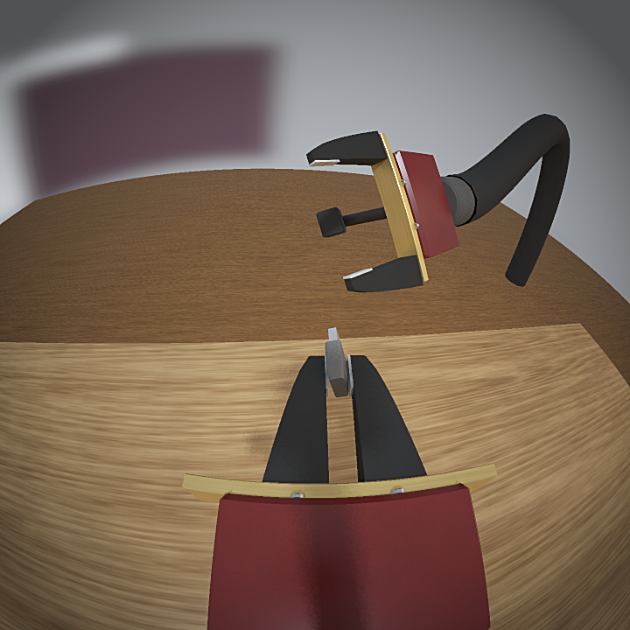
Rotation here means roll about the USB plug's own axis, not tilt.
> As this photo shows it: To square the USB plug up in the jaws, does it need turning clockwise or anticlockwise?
Clockwise
